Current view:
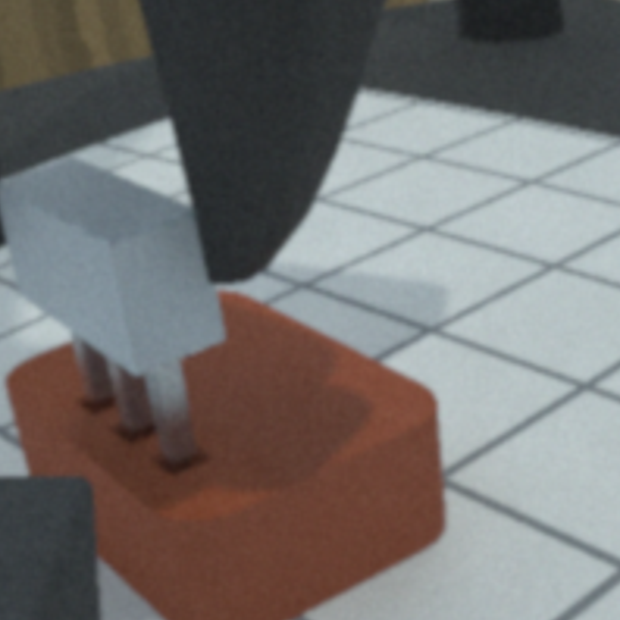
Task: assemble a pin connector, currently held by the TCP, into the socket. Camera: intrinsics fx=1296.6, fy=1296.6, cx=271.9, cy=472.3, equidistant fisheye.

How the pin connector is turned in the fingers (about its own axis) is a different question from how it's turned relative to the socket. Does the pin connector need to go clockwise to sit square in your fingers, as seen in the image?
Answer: No
